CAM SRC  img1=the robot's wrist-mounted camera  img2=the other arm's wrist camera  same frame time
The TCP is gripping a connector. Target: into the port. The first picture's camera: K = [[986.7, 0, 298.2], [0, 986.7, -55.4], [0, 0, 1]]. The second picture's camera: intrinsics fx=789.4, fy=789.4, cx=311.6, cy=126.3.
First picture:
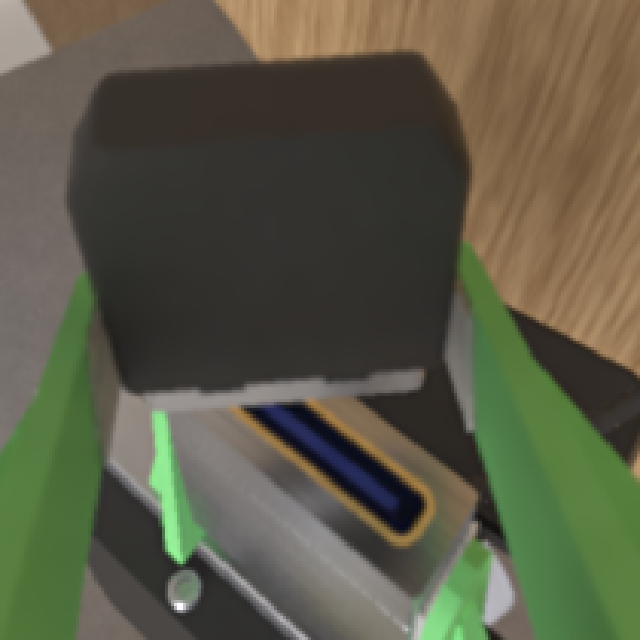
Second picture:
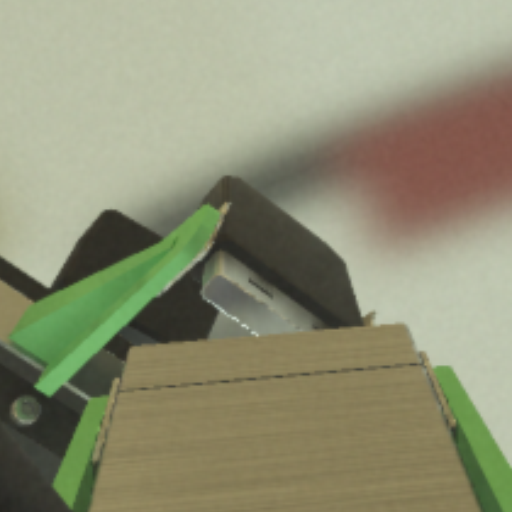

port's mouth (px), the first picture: (309, 435)
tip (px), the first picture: (284, 380)
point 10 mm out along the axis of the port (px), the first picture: (308, 392)
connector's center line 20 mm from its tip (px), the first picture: (277, 271)
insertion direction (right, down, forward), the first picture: [0.02, 0.75, 0.66]
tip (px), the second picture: (284, 336)
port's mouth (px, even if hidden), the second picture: (272, 378)
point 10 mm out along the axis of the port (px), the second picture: (270, 337)
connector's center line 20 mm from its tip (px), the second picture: (277, 275)
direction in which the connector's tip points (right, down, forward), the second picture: [0.09, 0.25, -0.97]
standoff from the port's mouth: 12 mm
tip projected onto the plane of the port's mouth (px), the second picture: (289, 384)
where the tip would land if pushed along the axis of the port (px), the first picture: (288, 432)

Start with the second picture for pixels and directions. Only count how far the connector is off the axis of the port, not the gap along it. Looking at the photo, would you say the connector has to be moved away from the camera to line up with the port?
No

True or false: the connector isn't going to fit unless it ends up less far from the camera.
True

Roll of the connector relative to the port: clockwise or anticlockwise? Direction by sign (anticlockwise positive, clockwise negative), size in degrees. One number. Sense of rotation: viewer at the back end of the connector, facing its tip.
43

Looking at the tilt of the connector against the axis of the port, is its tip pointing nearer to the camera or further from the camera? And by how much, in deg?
0°

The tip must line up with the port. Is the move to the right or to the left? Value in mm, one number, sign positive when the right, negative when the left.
-2
